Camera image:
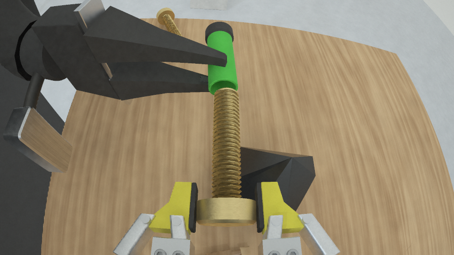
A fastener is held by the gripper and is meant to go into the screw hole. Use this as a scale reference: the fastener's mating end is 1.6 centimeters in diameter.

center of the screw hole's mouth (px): (223,88)
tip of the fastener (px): (226,94)
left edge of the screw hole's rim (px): (210,89)
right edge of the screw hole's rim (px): (235,87)
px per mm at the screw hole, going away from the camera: 0.9
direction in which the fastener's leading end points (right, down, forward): [0.00, -0.88, 0.47]
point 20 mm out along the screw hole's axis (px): (225,115)
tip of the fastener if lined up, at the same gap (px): (223,94)
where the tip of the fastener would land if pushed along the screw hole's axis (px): (225,88)
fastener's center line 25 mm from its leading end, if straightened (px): (229,129)
